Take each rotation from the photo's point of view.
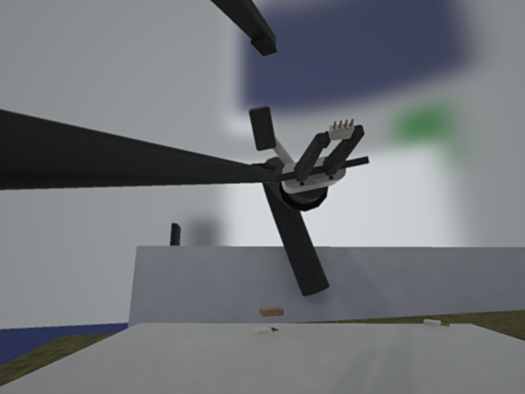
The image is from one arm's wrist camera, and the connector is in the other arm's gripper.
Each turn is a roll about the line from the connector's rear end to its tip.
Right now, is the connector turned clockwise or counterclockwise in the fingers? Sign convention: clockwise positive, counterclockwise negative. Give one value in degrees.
+7

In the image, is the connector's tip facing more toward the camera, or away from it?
toward

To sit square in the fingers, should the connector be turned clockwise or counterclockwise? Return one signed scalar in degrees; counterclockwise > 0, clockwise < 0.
+7
